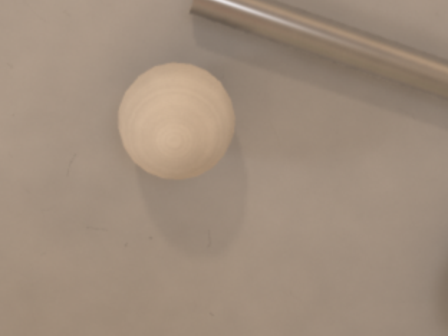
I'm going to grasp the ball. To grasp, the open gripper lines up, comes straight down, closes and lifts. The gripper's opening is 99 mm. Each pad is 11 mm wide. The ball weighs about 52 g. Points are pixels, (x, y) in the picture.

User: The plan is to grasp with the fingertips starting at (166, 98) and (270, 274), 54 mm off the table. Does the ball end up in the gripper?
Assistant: No.
